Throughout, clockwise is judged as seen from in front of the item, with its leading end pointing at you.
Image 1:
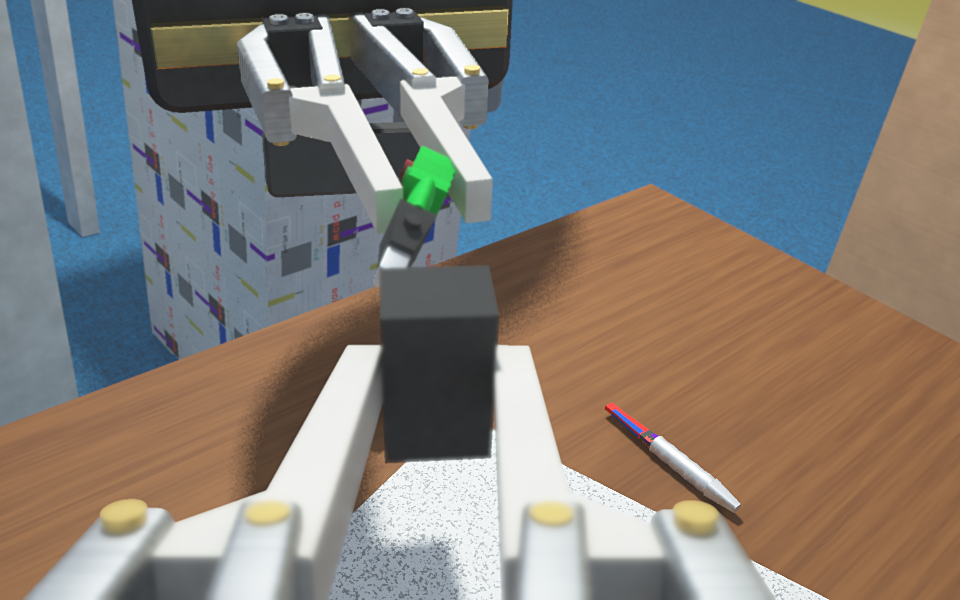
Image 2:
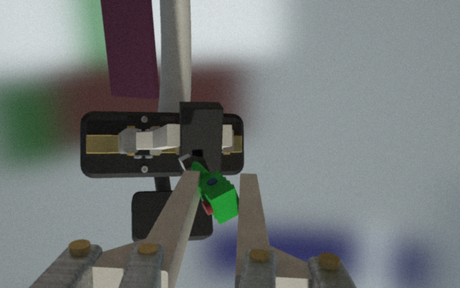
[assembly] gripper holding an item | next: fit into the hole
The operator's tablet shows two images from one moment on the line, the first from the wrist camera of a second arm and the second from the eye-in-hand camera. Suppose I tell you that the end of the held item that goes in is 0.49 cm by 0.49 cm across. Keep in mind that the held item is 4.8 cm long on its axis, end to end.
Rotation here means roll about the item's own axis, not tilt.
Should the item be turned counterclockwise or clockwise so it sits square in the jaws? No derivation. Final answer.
counterclockwise
